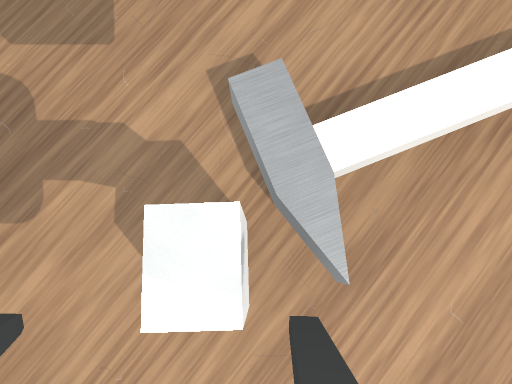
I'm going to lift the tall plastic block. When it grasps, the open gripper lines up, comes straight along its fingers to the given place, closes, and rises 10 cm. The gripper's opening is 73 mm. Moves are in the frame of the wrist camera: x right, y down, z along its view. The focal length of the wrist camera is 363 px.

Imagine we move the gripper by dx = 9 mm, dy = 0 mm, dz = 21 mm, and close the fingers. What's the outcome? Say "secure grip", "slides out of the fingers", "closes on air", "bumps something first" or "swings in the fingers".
secure grip
